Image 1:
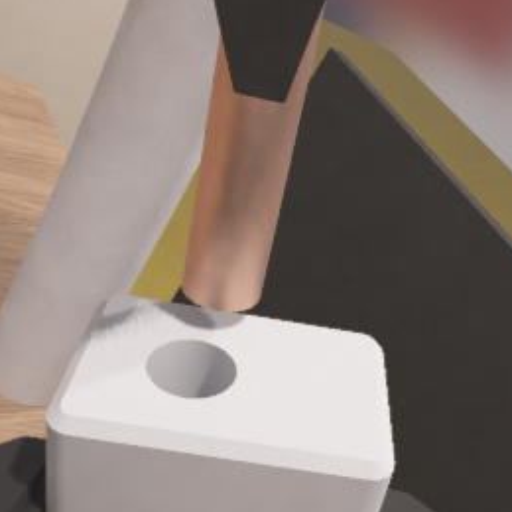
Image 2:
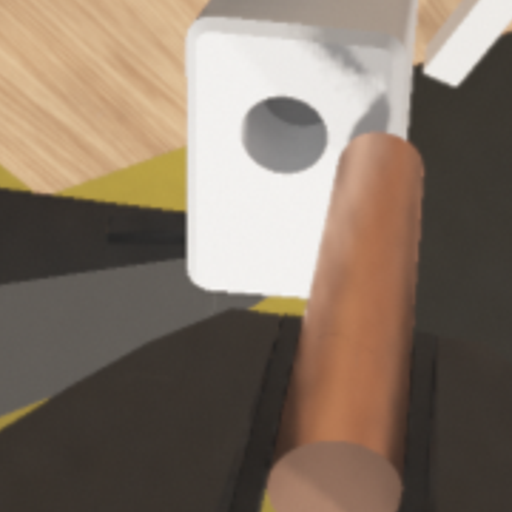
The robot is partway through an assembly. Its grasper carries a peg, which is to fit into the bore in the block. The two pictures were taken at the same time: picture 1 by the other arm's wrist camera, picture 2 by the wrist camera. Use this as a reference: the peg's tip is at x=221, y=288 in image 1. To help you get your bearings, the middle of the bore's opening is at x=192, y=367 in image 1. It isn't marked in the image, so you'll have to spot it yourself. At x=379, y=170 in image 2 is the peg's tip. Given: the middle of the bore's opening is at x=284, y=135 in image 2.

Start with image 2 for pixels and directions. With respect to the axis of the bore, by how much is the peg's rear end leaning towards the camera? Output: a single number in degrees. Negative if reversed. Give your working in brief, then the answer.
Tip at x=379, y=170
30 mm back along its center line: x=357, y=332
If it were straight, that would be at x=353, y=323
The difference has a component of 7.8 px away from the camera
At about 8.72 px/mm, that's 7.8 / 8.72 = 0.9 mm
Its rear end leans asin(0.9 / 30) = 2° that way, so its tip points towards the camera
So: -2
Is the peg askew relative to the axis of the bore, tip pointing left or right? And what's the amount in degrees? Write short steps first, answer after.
Tip at x=379, y=170
30 mm back along its center line: x=357, y=332
If it were straight, that would be at x=353, y=323
The difference has a component of 6.0 px right
At about 10.56 px/mm, that's 6.0 / 10.56 = 0.6 mm
Its rear end leans asin(0.6 / 30) = 1° that way, so its tip points left
So: 1 degree left
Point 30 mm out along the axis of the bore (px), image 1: x=222, y=135
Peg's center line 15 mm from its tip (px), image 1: x=240, y=187
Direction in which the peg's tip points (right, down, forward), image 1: [-0.22, 0.84, 0.50]
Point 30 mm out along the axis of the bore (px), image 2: x=232, y=276
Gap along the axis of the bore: 3.8 mm
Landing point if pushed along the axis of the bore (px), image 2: x=382, y=155
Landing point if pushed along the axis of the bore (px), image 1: x=217, y=312
